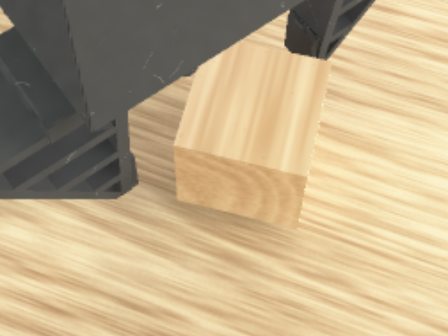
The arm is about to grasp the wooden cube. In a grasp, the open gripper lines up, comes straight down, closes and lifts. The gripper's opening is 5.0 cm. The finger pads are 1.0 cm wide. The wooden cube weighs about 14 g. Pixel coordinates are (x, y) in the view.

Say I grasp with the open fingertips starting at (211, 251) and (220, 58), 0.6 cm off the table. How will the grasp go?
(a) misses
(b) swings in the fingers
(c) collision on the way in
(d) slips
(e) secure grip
e
